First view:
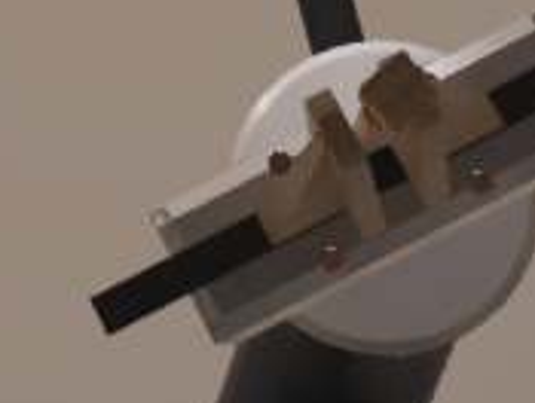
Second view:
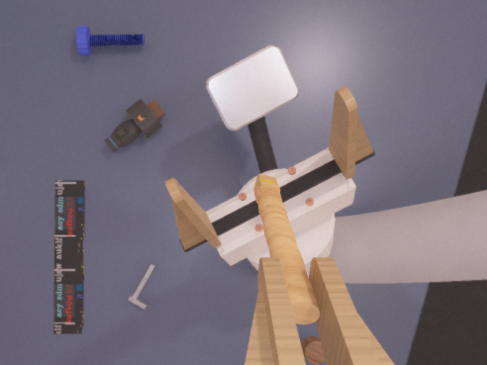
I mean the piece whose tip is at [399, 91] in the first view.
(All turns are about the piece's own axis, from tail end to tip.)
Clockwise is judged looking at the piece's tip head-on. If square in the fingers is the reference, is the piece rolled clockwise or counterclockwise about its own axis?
Counterclockwise
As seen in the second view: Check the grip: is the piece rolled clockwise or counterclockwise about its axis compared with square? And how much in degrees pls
14° clockwise
